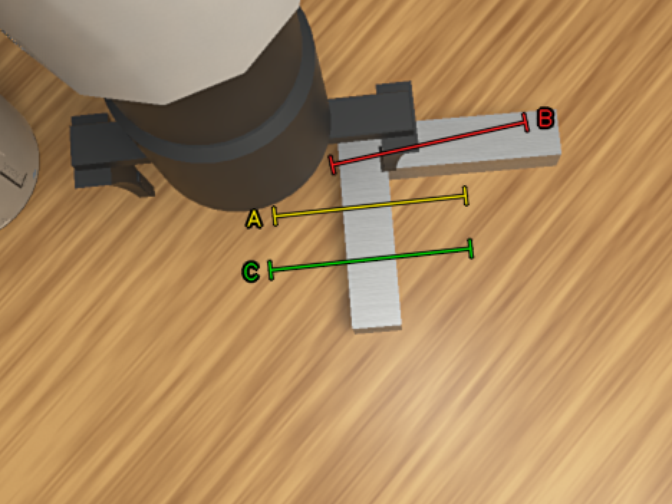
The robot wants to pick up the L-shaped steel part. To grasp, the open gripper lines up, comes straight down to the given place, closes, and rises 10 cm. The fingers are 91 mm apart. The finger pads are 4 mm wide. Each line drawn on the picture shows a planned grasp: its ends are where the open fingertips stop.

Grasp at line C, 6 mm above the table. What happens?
It's held firmly, and lifts cleanly.
